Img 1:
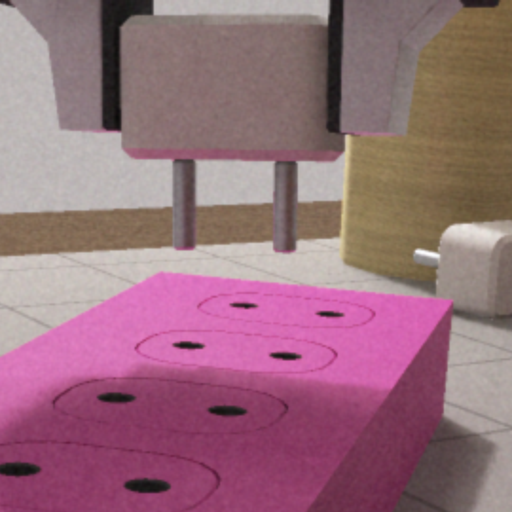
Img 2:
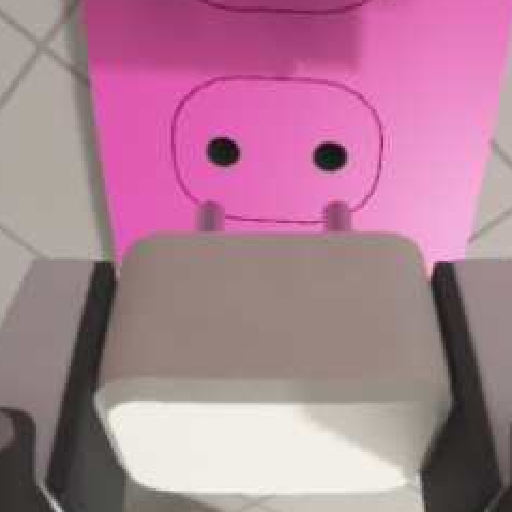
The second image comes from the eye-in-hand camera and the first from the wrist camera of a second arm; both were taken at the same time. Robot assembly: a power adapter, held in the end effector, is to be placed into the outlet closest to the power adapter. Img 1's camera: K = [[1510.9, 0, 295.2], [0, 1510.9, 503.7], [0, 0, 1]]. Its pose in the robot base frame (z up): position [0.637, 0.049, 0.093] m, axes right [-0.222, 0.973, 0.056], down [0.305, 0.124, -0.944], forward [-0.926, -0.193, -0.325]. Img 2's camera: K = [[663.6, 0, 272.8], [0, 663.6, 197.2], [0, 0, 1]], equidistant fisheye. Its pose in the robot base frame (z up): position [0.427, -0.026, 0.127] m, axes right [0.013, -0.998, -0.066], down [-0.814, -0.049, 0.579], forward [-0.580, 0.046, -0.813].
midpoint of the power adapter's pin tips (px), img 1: (234, 250)
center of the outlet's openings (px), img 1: (236, 350)
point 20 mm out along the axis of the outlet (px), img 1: (241, 245)
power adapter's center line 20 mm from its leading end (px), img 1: (234, 139)
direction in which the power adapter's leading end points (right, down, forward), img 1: [-0.01, 0.98, 0.22]
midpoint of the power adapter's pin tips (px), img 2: (273, 209)
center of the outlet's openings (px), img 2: (276, 154)
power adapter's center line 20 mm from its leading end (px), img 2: (273, 313)
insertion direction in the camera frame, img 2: [0.07, -0.58, 0.81]
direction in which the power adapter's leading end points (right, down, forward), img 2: [0.00, -0.66, 0.75]
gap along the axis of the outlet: 19.2 mm
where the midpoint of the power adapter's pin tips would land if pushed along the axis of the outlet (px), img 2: (280, 144)
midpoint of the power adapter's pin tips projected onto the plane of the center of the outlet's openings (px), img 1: (230, 352)
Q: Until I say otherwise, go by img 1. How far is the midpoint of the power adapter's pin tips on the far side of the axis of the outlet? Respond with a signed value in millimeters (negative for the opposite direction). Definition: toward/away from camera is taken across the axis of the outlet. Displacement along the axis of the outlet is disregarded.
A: -1.9
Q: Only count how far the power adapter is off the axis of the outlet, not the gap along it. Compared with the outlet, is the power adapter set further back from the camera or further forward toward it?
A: Further forward
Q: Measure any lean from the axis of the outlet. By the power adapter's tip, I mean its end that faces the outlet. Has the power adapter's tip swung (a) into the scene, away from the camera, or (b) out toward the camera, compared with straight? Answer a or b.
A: b
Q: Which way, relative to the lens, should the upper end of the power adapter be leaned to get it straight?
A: Toward the lens
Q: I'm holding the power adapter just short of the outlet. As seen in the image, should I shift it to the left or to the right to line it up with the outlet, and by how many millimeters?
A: To the right, 1.3 mm
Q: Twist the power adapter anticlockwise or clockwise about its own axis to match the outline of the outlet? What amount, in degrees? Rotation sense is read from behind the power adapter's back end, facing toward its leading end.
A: clockwise, 1 deg
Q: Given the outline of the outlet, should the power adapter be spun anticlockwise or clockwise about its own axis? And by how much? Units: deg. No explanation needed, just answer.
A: clockwise, 1 deg
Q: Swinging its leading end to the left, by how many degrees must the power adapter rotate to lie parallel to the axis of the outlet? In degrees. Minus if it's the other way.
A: 2
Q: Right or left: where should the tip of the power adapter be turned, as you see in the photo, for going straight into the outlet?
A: left
